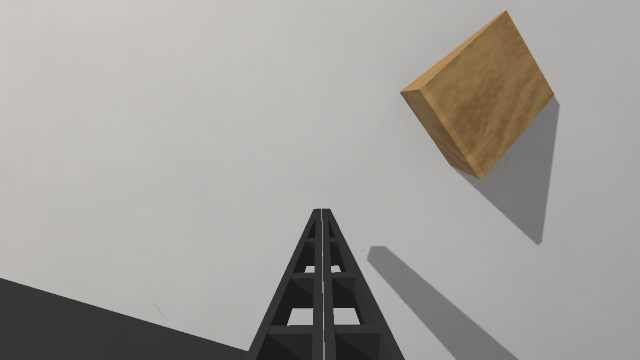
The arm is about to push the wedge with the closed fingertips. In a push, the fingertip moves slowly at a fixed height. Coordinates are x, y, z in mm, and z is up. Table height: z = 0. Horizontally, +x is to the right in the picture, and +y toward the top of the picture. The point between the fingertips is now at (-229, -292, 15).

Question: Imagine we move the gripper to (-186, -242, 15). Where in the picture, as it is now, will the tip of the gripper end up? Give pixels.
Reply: (447, 81)

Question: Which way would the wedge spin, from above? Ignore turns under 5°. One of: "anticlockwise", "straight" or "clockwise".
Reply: clockwise
